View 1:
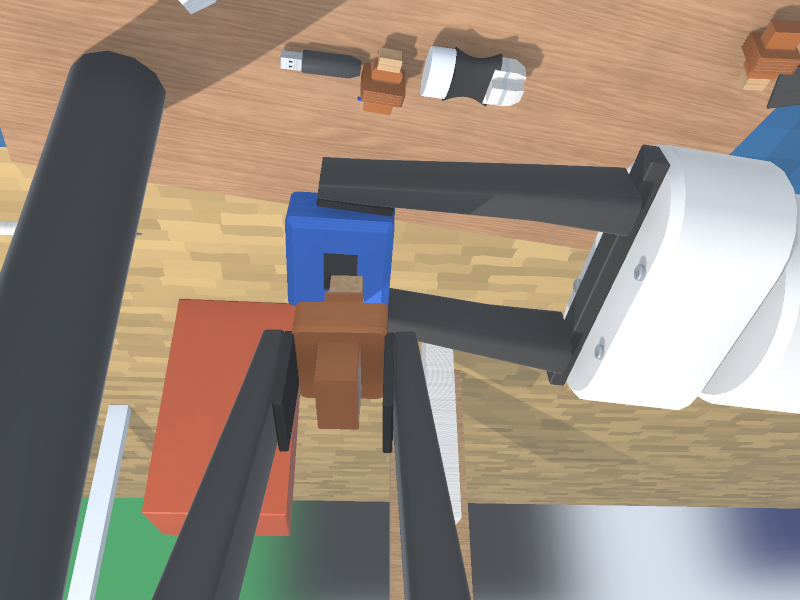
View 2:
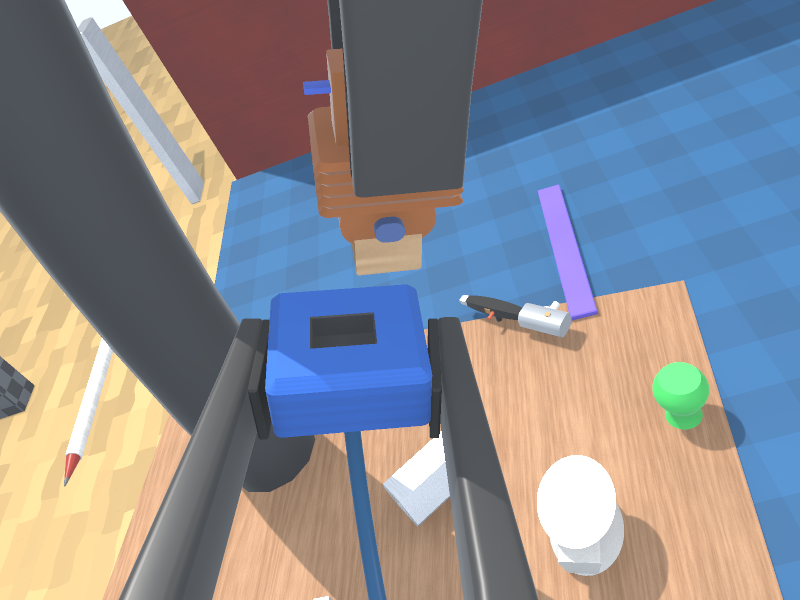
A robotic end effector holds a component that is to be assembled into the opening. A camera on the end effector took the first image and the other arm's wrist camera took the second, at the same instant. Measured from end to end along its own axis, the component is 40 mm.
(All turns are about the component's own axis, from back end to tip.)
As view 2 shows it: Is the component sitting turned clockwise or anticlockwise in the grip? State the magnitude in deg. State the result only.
0°
